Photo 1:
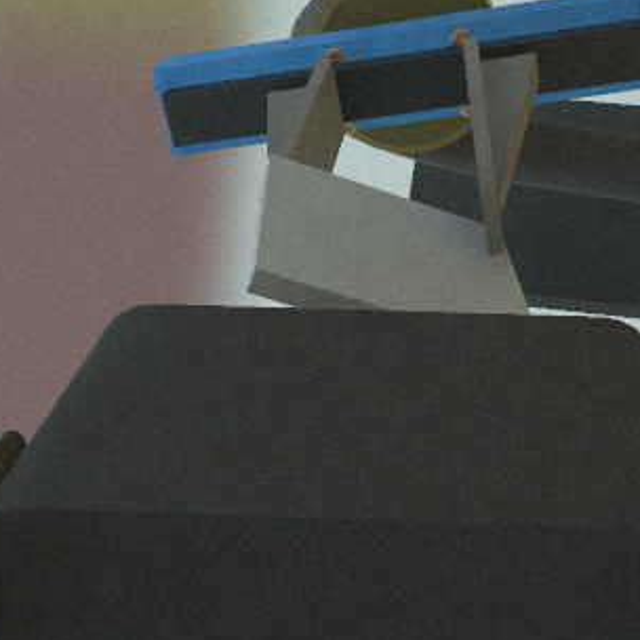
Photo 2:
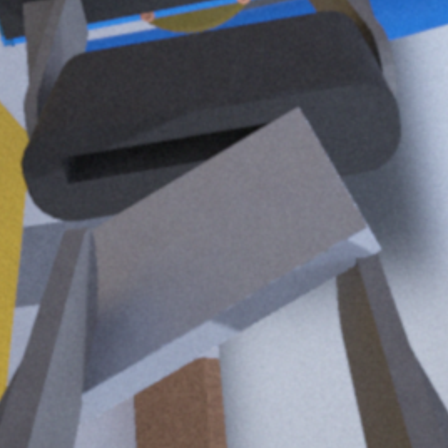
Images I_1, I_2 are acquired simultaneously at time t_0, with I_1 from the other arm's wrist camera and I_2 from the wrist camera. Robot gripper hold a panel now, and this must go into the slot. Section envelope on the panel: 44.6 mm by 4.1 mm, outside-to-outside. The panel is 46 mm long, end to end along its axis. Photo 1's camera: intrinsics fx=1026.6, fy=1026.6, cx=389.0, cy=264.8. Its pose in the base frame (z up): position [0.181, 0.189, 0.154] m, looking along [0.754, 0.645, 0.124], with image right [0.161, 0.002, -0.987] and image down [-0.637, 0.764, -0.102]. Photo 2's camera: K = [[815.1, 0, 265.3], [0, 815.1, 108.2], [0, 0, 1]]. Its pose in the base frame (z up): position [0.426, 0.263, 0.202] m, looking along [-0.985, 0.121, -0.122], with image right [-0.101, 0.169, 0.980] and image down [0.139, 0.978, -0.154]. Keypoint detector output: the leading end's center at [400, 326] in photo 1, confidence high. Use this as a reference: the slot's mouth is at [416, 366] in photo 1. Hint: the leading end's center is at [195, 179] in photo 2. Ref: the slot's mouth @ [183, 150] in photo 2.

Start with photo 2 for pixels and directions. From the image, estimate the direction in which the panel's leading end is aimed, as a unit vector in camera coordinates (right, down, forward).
[-0.15, -0.33, 0.93]
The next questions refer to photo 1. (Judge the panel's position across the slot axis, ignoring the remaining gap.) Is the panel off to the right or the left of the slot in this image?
The left
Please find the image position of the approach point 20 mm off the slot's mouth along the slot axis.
[418, 302]
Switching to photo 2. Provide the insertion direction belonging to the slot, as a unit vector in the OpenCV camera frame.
[-0.06, -0.40, 0.91]
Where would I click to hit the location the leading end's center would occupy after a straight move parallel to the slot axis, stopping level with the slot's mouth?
[196, 149]
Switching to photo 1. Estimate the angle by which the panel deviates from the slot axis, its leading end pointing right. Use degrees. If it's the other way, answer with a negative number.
+6
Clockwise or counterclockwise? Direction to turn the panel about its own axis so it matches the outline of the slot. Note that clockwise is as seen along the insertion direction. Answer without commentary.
clockwise
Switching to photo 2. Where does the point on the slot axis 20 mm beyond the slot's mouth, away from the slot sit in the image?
[179, 204]
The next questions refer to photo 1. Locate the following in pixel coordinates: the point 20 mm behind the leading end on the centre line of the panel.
[391, 263]
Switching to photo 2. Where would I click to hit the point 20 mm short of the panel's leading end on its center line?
[204, 232]
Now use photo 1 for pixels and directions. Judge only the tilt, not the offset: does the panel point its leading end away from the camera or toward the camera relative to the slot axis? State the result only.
away
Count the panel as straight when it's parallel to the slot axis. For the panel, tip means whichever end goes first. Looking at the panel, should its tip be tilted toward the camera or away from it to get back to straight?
toward
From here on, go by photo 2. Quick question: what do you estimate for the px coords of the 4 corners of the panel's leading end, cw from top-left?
[82, 234], [298, 106], [309, 124], [95, 251]
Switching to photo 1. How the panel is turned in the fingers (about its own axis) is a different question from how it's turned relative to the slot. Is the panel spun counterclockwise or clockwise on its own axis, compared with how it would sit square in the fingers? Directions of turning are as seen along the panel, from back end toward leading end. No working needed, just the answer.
counterclockwise
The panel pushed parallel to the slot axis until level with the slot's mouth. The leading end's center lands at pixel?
[396, 366]
